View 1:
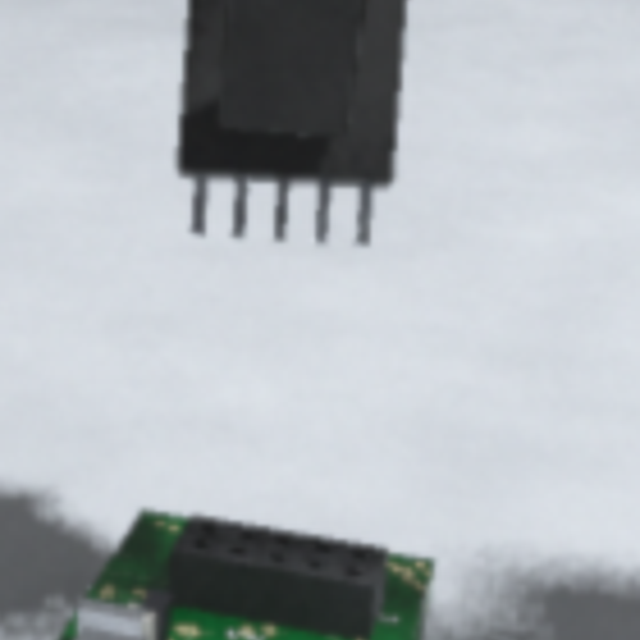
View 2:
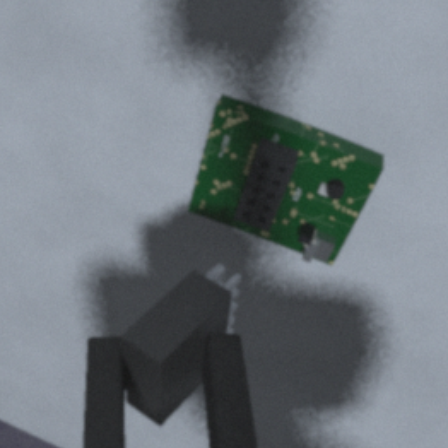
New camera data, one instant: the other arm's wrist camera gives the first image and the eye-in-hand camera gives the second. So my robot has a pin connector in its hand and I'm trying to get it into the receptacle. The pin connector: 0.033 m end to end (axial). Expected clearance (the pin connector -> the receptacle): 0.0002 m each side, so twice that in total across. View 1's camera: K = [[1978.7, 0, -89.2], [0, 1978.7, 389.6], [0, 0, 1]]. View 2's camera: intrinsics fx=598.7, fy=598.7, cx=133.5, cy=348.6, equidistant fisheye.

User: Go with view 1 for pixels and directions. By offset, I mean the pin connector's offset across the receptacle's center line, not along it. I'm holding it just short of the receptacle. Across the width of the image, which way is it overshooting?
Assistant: To the left.
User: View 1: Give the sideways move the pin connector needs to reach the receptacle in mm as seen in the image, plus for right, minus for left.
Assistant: +4 mm
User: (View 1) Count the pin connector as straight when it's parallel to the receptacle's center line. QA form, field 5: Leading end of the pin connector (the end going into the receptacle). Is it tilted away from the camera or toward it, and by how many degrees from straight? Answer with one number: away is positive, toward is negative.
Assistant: -20.8°
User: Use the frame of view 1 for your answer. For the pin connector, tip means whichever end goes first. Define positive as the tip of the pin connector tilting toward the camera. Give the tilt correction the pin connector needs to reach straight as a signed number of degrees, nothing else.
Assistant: -20.8
